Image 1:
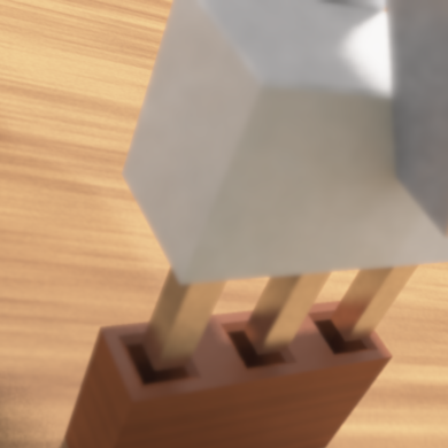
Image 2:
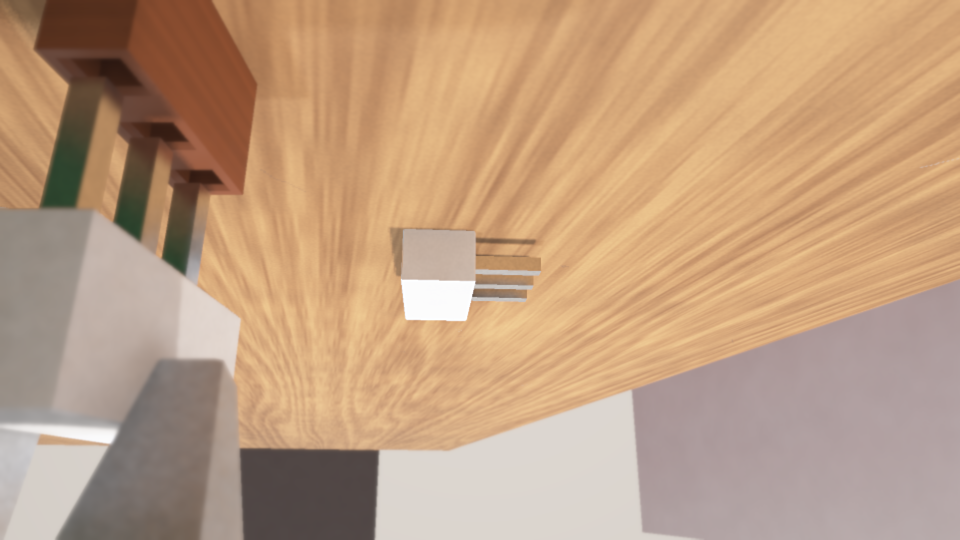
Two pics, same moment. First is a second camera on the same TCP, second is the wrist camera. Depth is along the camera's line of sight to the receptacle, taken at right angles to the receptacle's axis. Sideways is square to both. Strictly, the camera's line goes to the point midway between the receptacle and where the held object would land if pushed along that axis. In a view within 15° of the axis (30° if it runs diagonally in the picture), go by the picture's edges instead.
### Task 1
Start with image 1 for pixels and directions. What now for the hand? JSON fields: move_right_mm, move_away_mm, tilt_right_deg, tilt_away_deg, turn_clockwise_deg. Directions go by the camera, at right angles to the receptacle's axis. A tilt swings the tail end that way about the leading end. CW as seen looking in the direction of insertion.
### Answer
{"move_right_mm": -0.4, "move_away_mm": 0.4, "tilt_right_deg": 0, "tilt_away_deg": 0, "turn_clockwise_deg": 0}
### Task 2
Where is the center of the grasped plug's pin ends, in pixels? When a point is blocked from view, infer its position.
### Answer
[264, 339]
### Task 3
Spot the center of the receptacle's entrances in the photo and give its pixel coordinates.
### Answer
[258, 343]
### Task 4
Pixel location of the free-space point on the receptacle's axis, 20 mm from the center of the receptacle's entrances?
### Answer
[335, 201]
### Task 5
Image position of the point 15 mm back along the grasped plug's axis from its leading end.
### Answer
[321, 236]
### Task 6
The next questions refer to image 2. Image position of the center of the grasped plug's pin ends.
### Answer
[152, 145]
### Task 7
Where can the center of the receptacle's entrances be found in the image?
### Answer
[158, 136]
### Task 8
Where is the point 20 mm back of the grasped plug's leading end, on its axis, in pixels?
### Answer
[122, 302]
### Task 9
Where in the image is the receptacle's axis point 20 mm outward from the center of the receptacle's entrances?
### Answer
[130, 291]
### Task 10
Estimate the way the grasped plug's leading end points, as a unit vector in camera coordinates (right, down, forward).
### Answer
[0.00, -0.94, 0.33]
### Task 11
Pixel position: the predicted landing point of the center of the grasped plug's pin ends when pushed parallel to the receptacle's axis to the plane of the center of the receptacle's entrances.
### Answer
[153, 136]
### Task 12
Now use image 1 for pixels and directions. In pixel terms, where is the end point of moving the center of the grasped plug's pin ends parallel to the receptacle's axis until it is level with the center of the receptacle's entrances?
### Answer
[260, 347]
